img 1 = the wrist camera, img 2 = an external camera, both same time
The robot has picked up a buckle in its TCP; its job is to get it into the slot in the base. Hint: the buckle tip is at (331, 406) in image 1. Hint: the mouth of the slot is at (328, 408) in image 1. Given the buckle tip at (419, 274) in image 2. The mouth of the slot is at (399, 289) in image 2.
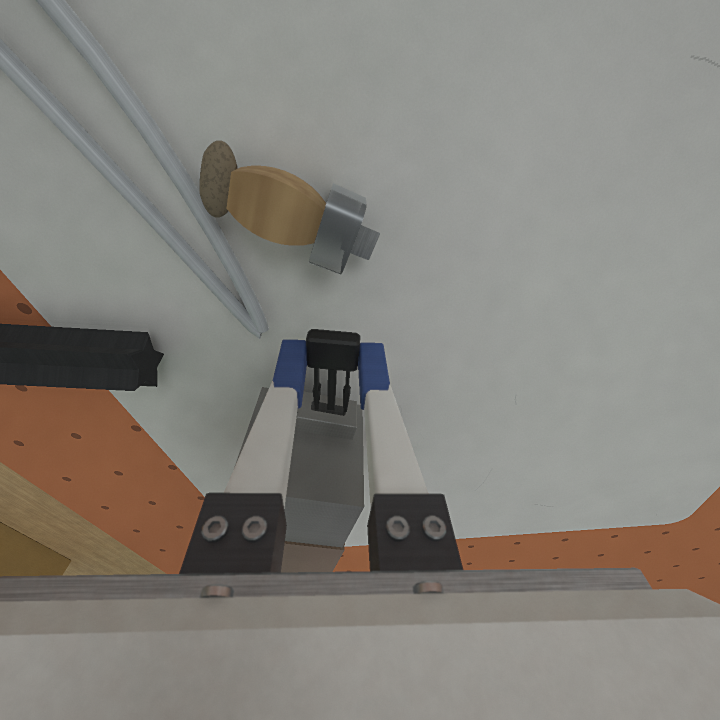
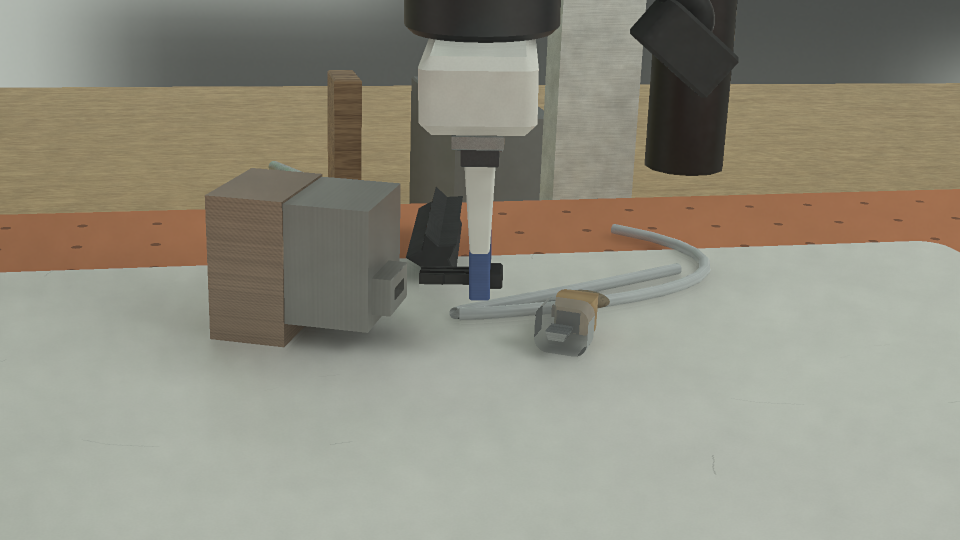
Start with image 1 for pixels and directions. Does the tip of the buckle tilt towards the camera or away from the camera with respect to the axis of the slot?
away
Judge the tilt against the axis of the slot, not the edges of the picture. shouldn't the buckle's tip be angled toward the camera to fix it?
yes
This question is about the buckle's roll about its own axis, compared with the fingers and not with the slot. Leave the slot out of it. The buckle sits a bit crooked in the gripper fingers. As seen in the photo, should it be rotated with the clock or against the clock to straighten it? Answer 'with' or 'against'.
against
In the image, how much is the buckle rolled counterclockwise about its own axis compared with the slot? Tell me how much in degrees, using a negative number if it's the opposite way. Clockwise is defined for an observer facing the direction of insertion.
-2
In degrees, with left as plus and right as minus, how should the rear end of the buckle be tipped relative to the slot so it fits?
-10°
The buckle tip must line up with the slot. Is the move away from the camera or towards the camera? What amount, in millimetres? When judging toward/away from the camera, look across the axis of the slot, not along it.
8 mm away
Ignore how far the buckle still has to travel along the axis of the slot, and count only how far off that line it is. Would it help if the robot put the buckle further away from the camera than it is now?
Yes
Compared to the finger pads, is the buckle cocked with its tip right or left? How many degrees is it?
0°
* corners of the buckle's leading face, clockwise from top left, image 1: (316, 401), (347, 403), (346, 412), (314, 409)
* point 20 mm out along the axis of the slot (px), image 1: (337, 378)
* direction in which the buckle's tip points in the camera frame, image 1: [-0.07, 0.76, 0.65]
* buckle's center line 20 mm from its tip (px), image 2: (461, 275)
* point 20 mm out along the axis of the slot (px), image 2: (440, 293)
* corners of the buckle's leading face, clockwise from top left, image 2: (420, 265), (421, 275), (418, 284), (418, 273)
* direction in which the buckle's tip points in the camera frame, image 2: [-1.00, -0.01, 0.02]
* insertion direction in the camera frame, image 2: [-0.98, -0.10, 0.18]
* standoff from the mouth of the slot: 10 mm
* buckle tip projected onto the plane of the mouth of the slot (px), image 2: (399, 272)
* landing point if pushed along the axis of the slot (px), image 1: (327, 420)
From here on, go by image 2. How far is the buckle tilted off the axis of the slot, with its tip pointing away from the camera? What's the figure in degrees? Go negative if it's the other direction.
-9
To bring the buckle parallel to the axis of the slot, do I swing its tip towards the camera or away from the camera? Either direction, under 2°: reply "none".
away
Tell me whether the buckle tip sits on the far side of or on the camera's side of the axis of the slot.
camera's side
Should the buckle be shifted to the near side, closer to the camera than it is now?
No
